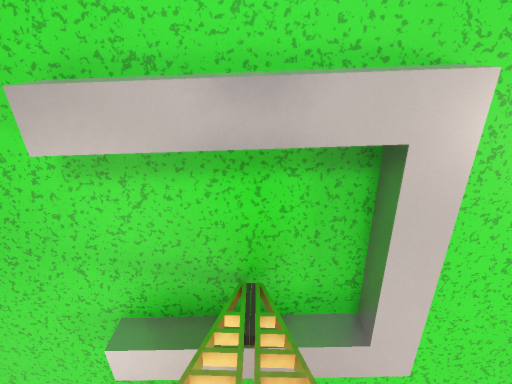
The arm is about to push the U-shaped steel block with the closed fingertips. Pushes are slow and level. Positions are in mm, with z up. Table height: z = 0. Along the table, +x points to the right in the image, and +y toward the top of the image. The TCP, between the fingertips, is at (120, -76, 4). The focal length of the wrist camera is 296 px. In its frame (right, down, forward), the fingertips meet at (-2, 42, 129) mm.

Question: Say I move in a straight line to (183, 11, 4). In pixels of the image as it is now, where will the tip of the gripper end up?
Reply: (453, 72)

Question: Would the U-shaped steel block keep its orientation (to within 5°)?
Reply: Yes

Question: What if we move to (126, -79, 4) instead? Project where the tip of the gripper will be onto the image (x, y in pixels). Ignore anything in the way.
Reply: (264, 292)
